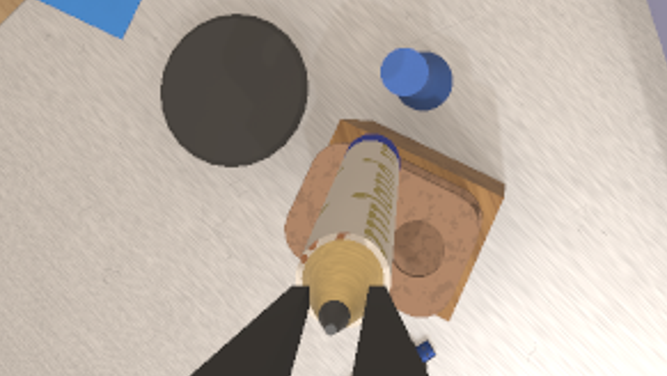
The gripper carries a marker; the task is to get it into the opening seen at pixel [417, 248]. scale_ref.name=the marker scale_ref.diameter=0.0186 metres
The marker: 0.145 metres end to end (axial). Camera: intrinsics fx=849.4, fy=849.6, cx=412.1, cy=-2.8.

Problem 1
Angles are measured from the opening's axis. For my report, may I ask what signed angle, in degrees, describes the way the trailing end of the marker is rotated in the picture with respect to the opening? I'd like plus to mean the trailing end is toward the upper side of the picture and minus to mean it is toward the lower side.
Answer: -8°
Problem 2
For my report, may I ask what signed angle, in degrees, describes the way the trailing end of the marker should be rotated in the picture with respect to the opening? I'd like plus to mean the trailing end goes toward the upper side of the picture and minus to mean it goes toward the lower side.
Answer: +8°
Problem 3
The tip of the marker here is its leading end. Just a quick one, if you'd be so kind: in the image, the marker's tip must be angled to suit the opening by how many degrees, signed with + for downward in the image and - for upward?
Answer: +8°
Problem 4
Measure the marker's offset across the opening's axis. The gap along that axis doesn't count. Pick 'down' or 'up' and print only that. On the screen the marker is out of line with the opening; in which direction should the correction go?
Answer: down
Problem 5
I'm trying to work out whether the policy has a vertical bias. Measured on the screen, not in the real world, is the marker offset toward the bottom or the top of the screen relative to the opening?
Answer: Top
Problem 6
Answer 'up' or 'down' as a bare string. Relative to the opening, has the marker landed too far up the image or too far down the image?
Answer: up
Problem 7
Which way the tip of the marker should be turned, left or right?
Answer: It should be turned to the right.
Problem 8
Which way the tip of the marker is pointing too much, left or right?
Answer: It points too much to the left.
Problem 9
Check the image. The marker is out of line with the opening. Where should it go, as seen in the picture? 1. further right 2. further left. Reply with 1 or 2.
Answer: 1
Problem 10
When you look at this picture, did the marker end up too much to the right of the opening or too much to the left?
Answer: left
